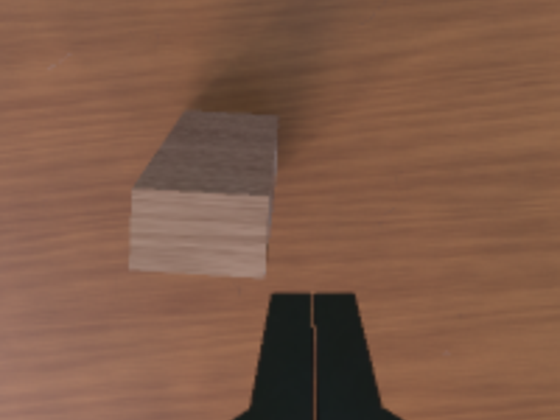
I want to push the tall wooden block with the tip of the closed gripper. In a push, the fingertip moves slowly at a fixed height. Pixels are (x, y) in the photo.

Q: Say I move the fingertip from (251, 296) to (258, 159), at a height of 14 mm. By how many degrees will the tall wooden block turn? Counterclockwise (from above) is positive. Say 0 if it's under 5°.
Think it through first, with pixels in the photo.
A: In the photo, it goes mostly up.
The center of mass is at (217, 179). Projected to the push's height, it's at (228, 149).
The push's line passes right of the center of mass.
Pushing up, right of the center of mass, turns it counterclockwise.
Answer: 22
